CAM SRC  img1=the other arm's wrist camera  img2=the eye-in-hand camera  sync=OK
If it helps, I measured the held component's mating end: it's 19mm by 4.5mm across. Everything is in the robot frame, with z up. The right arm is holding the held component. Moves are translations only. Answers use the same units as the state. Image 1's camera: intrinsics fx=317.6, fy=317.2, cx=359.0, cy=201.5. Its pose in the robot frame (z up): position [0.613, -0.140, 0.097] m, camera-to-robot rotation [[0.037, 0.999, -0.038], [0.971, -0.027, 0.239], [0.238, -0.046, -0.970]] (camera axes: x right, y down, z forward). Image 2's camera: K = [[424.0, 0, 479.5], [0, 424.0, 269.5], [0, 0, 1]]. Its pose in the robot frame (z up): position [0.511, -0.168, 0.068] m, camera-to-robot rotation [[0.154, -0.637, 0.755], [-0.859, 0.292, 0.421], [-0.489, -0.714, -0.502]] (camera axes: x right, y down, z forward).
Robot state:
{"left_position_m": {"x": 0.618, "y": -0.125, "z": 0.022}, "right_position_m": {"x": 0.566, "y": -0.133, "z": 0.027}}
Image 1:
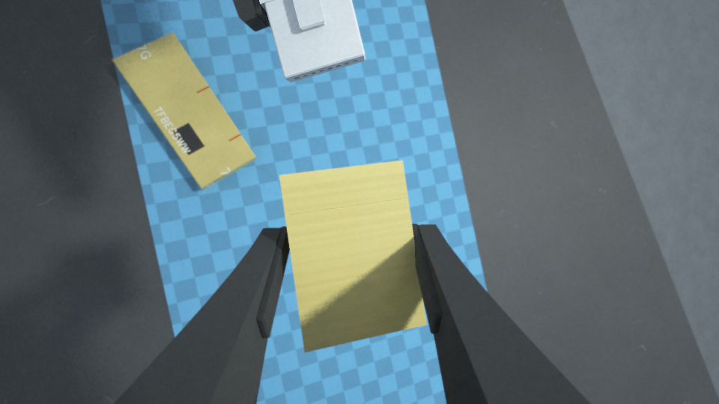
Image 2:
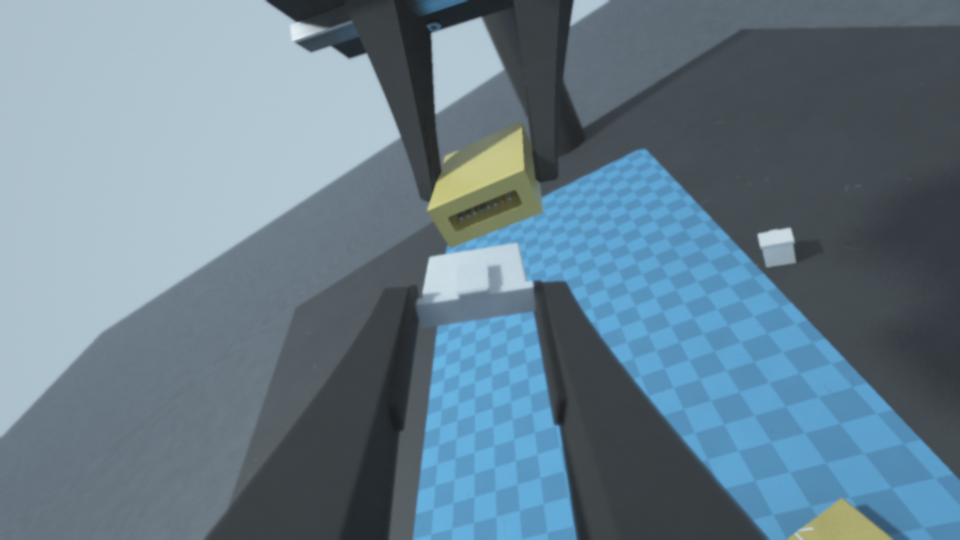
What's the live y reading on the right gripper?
-0.133 m
